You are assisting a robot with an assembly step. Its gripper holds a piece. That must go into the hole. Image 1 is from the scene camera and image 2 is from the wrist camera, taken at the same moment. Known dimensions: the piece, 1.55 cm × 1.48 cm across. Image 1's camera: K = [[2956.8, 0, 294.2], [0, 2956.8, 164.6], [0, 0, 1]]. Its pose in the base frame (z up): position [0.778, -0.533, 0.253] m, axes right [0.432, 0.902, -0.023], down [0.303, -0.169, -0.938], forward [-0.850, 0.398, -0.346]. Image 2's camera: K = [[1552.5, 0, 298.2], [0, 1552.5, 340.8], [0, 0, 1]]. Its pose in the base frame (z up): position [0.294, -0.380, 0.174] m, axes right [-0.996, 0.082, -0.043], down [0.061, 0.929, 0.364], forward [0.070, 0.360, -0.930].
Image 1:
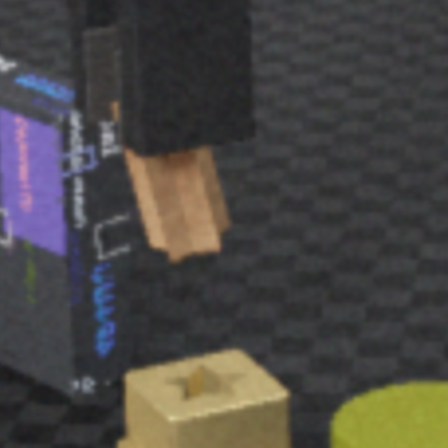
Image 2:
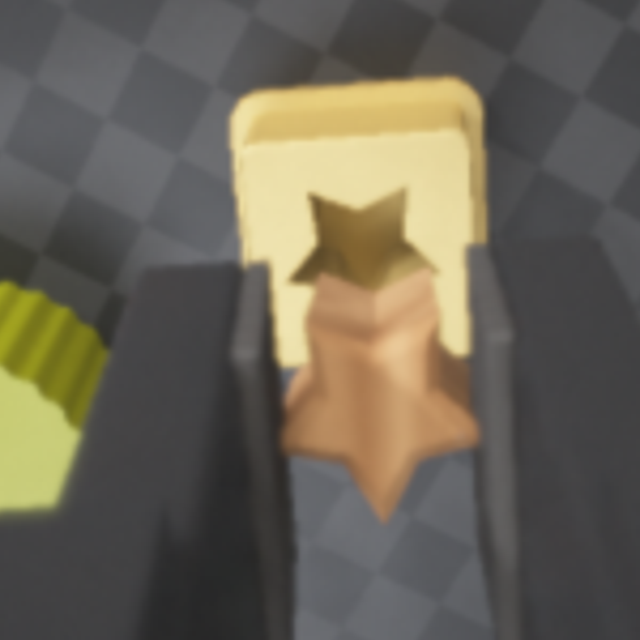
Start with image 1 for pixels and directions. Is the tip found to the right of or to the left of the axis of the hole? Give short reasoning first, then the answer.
Tip at (193, 245), hole at (206, 383)
Gap along the axis ≈ 28.1 mm
Pushed straight in, it lands at (198, 380)
Its miss has a component of 7.6 px to the left
Scale that way ≈ 5.18 px/mm
Offset = 7.6 / 5.18 = 1.5 mm
Answer: left

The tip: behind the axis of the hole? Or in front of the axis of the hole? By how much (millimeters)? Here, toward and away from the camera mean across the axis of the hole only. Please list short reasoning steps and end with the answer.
Image 1: tip at (193, 245), hole at (206, 383)
Image 2: tip at (379, 341), hole at (361, 253)
Let g be the gap along the axis, d the offset away from image 1's camera, and s the offset to the right in image 1
s ≈ -1.5 mm
In image 1 it looks 26.1 mm out along the axis: 0.91 g + 0.41 d = 26.1
In image 2 it looks 1.7 mm across the axis (right is positive): 0.95 d - 0.31 s = 1.7
Solving: g = 28.1 mm, d = 1.3 mm
Answer: behind, 1.3 mm

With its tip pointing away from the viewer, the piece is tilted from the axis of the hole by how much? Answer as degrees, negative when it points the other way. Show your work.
If it were straight, the piece would be seen about 68° from end-on
It's seen about 64° from end-on
Its back end leans 68 - 64 = 4° toward the viewer, so its tip points away from the viewer
Answer: 4

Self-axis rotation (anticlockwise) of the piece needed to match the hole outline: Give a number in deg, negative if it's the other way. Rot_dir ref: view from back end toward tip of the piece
0
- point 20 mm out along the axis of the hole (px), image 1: (202, 287)
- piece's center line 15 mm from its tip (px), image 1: (174, 176)
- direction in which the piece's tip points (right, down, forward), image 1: [0.22, 0.88, 0.42]
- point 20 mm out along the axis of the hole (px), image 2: (360, 319)
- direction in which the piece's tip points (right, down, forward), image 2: [0.06, -0.15, 0.99]
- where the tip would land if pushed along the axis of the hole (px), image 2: (377, 245)

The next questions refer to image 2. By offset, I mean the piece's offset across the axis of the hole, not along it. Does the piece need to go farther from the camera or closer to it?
Farther from the camera, by 0.9 mm.

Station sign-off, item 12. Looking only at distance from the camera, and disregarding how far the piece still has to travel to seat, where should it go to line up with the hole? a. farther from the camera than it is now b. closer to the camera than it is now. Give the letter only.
a
